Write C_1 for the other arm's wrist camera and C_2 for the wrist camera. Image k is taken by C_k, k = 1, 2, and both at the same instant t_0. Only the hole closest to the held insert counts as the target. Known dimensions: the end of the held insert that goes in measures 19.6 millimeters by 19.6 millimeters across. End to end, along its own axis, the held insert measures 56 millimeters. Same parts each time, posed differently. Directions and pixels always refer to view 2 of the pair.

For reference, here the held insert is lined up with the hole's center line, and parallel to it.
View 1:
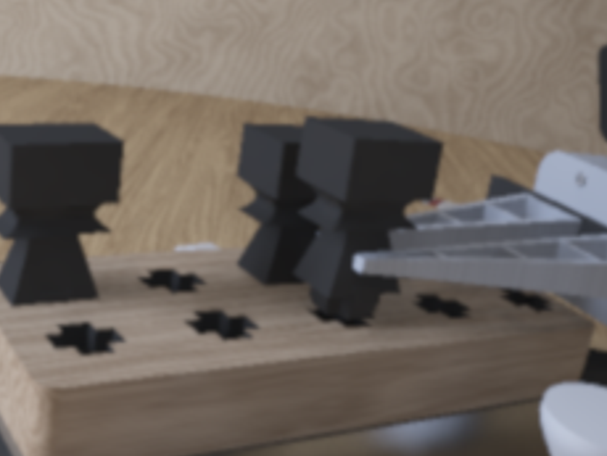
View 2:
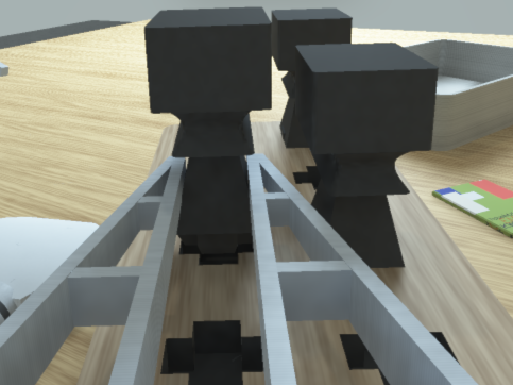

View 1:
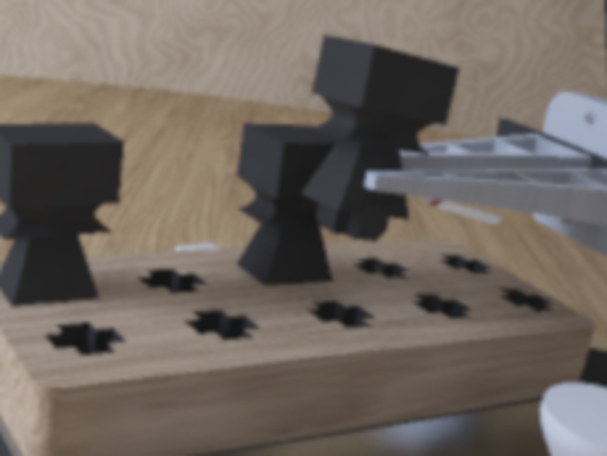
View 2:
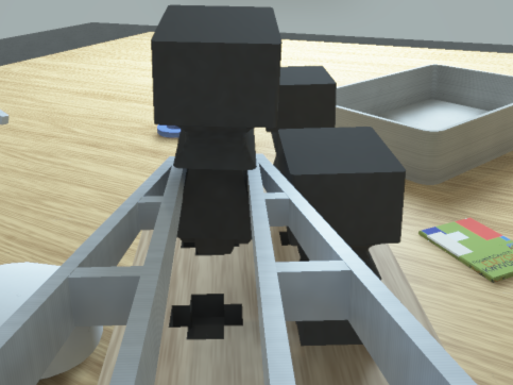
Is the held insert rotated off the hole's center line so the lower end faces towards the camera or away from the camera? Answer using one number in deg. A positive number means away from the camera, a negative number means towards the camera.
+7

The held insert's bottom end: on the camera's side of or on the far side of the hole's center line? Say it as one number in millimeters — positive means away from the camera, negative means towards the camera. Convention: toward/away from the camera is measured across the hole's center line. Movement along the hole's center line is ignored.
-0.4

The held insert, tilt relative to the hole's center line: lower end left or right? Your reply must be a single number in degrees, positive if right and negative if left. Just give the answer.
-3
